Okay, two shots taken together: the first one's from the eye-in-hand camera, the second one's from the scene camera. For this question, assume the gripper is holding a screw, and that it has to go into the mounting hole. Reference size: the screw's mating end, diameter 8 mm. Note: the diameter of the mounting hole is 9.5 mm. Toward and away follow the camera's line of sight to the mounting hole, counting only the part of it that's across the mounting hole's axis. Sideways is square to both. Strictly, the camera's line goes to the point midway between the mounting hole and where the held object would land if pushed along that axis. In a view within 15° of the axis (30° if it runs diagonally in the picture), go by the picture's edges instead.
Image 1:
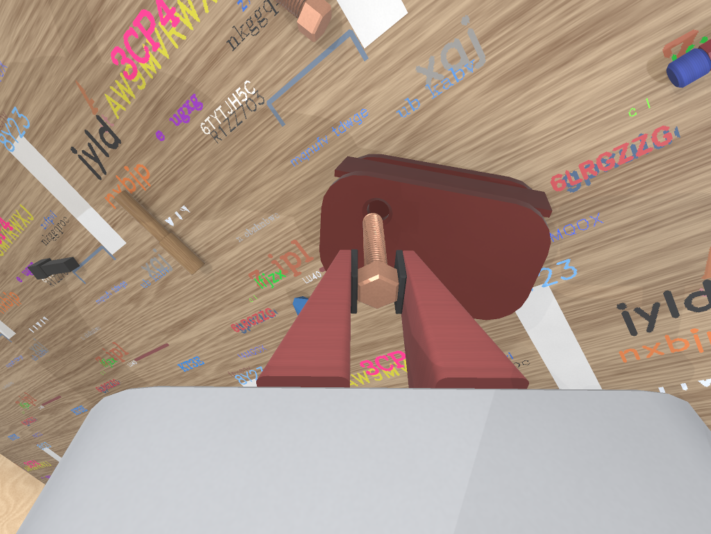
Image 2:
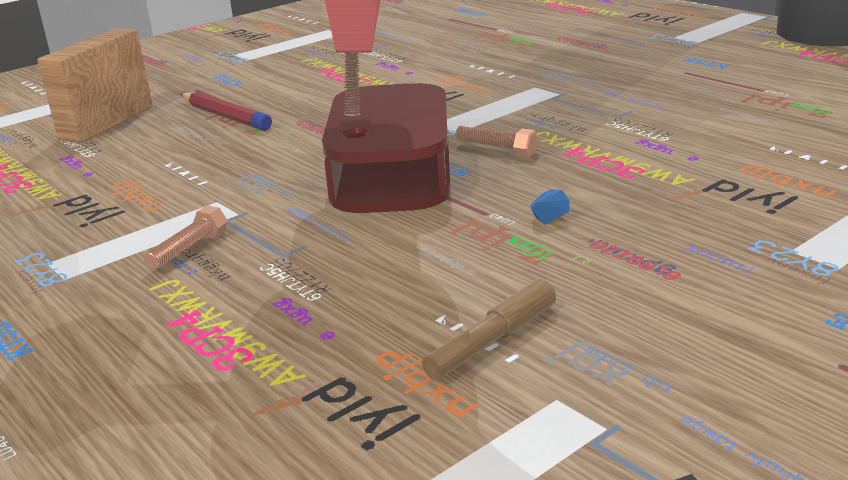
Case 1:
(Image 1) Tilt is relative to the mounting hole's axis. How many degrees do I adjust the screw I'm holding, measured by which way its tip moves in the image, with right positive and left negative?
16°

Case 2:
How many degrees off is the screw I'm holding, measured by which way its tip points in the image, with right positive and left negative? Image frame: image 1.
-16°

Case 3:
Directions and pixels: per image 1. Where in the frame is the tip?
(372, 221)

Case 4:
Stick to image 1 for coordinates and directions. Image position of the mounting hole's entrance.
(377, 212)

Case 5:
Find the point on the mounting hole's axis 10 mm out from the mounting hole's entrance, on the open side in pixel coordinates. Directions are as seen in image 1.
(371, 223)

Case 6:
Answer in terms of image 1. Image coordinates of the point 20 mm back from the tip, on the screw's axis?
(374, 250)

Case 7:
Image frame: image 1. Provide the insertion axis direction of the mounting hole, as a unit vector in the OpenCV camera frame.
[0.26, -0.53, 0.81]

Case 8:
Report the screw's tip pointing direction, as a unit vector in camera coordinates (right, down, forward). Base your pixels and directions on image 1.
[0.00, -0.62, 0.79]

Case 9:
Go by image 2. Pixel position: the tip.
(352, 115)

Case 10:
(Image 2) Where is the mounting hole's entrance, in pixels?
(355, 133)

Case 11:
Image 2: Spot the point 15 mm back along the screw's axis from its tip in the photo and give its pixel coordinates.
(352, 82)

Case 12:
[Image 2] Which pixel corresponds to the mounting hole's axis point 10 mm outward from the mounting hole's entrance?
(352, 112)

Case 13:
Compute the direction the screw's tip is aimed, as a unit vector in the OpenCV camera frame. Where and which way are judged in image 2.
[0.00, 0.98, 0.21]

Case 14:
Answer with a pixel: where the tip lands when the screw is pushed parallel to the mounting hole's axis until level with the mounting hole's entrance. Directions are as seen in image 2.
(354, 133)

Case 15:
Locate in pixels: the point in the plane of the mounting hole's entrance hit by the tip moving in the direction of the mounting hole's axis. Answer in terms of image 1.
(377, 211)
